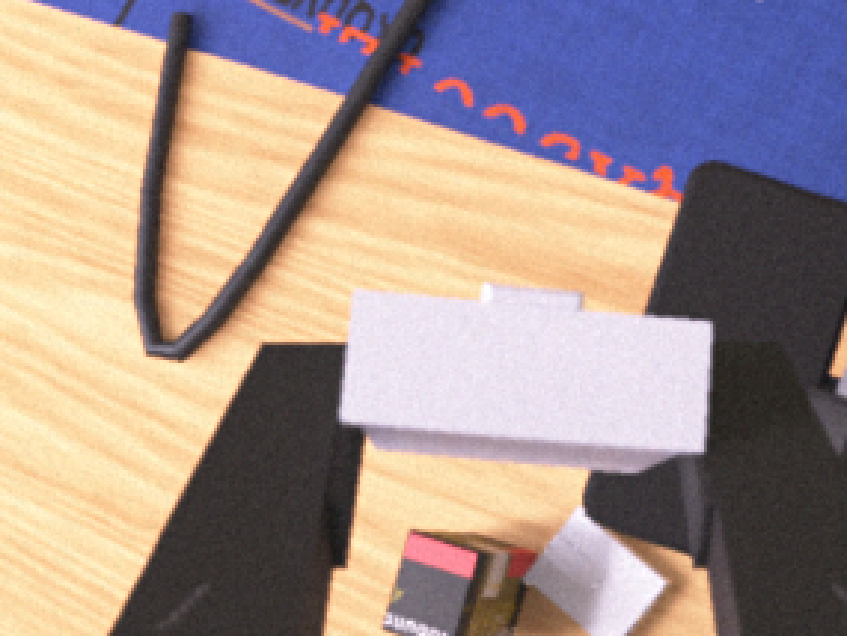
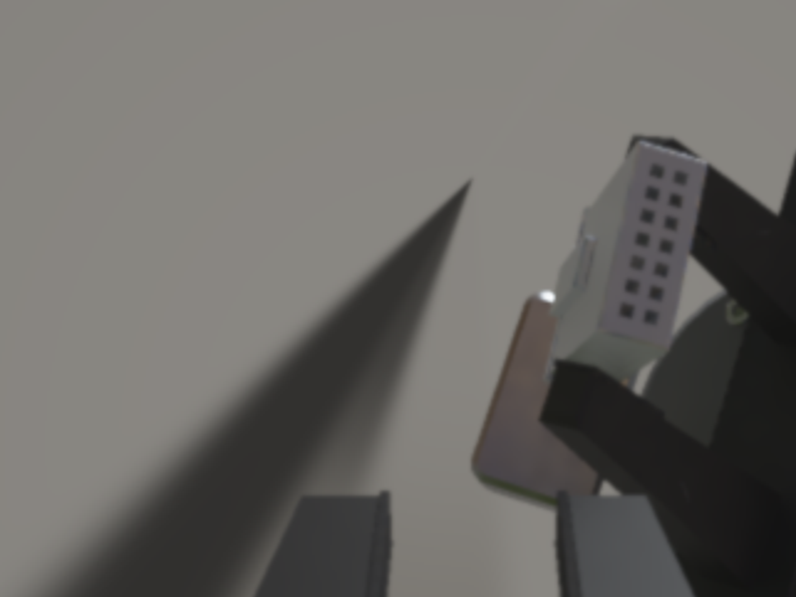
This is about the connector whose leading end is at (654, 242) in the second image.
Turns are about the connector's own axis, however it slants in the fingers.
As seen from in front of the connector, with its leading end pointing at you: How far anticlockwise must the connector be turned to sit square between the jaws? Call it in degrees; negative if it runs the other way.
-5
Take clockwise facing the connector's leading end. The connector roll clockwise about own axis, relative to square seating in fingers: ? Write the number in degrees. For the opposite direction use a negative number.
-5
